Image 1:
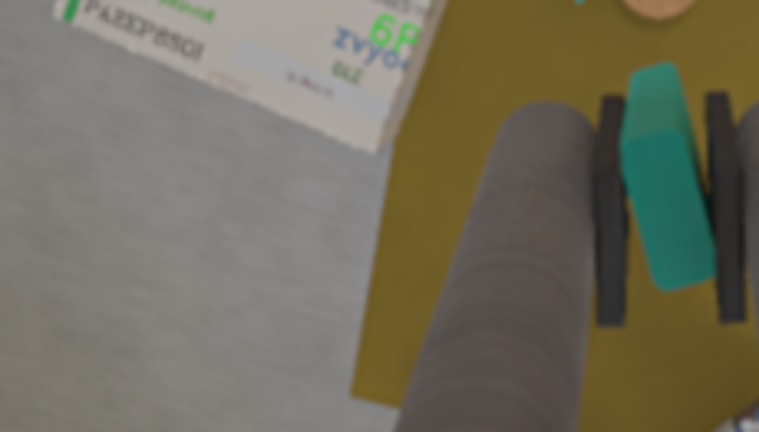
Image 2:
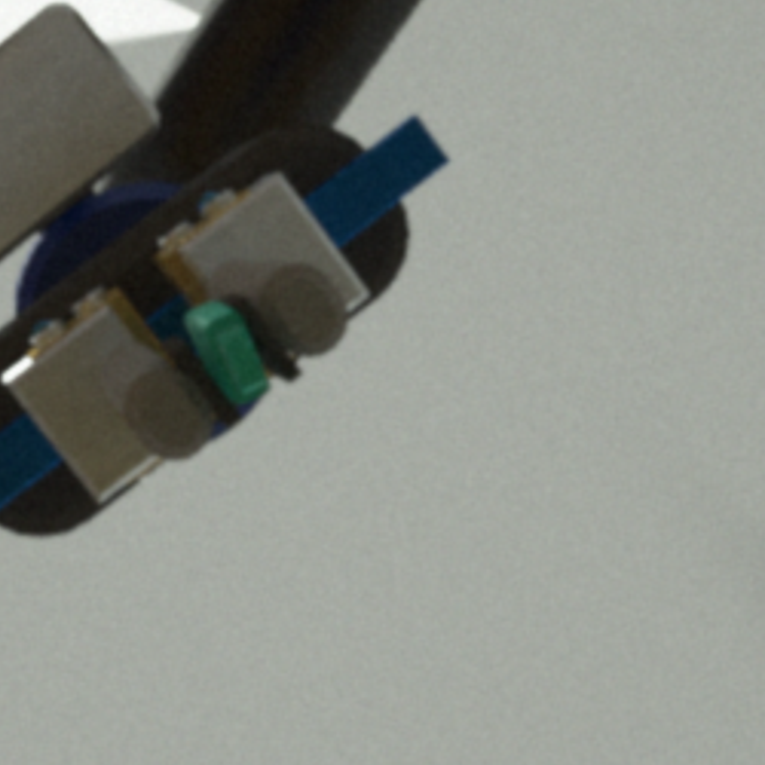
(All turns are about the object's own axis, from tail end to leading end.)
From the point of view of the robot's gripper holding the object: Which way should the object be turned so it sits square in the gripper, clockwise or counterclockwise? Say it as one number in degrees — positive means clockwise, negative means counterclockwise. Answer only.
14

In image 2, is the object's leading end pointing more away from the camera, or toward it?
Toward
